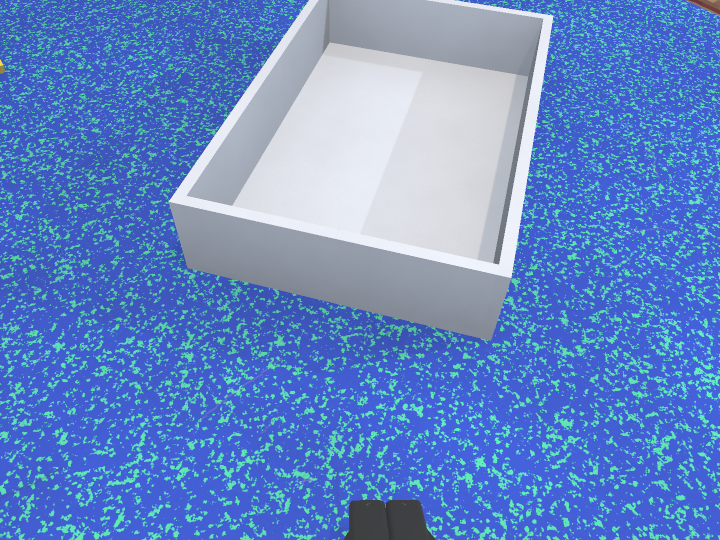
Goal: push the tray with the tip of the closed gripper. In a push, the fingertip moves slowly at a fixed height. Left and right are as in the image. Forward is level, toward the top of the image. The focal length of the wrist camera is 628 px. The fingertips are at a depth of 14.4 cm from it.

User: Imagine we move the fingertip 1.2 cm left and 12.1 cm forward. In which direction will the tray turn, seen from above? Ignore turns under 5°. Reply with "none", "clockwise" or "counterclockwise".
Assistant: clockwise
